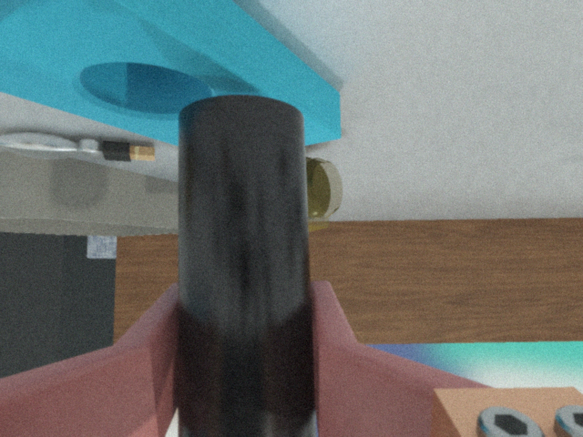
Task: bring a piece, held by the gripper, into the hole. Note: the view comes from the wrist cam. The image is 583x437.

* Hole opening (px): [149, 96]
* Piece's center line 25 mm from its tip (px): [244, 229]
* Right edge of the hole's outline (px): [212, 101]
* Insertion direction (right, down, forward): [-0.01, -0.99, 0.10]
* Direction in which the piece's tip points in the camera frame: [-0.03, -0.99, 0.12]
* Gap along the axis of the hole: 10.7 mm
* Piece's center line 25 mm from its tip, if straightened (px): [242, 229]
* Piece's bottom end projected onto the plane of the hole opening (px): [242, 78]

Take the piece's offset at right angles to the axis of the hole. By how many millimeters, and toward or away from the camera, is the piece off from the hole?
15.5 mm toward the camera.

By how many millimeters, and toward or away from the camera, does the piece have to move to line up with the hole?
15.5 mm away from the camera.

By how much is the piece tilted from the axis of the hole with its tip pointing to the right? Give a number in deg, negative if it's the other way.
-1

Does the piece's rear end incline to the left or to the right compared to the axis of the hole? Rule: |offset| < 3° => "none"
none

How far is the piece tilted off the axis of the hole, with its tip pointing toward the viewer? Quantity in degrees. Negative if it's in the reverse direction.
-1

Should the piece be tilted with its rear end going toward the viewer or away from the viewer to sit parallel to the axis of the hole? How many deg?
Away, 1°
